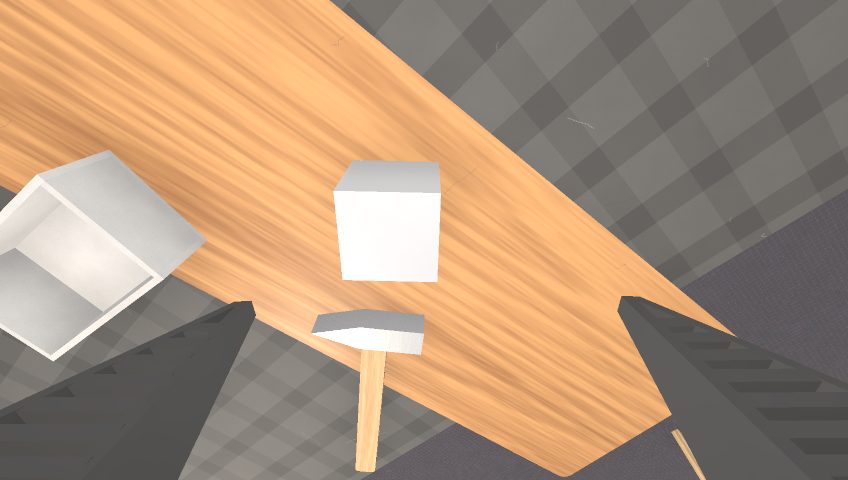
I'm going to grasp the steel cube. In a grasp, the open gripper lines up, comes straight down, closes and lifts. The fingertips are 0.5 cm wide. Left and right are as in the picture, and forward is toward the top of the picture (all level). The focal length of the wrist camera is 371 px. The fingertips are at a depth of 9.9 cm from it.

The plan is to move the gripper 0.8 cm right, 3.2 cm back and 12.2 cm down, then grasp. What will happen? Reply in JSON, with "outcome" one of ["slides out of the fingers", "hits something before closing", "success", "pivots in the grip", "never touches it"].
{"outcome": "hits something before closing"}

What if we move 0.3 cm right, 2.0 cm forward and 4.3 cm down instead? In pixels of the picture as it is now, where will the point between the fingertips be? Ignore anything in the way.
[441, 179]

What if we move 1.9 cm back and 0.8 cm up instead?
[433, 381]

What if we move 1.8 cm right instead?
[504, 306]

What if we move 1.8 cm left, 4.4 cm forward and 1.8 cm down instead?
[363, 121]
